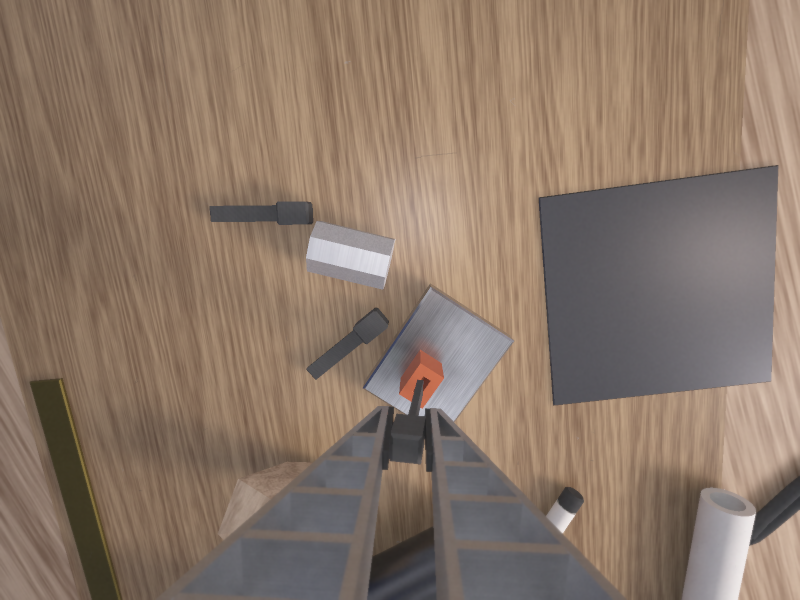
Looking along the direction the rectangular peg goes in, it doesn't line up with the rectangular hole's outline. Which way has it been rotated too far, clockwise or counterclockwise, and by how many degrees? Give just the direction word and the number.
counterclockwise 31

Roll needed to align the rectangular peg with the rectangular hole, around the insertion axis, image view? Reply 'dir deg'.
cw 31

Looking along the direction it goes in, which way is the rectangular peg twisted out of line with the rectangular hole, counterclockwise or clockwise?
It's twisted 31° counterclockwise out of line.

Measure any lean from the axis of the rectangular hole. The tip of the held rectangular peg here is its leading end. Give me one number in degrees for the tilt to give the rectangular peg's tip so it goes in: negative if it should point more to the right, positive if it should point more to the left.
+6°

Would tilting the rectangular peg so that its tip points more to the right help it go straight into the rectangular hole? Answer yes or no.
no

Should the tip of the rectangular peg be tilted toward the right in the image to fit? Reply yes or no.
no

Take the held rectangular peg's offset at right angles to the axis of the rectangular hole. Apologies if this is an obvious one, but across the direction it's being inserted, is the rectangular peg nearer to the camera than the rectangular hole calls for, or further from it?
nearer

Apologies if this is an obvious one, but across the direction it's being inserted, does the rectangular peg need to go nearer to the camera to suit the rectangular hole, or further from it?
further

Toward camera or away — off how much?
0.8 mm toward the camera.

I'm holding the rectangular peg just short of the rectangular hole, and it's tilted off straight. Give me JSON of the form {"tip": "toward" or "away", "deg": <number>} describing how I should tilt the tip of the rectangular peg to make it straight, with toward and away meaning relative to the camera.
{"tip": "away", "deg": 3}

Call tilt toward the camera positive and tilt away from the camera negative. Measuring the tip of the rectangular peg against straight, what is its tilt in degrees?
+3°

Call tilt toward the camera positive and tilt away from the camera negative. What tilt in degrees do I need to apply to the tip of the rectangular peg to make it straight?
-3°
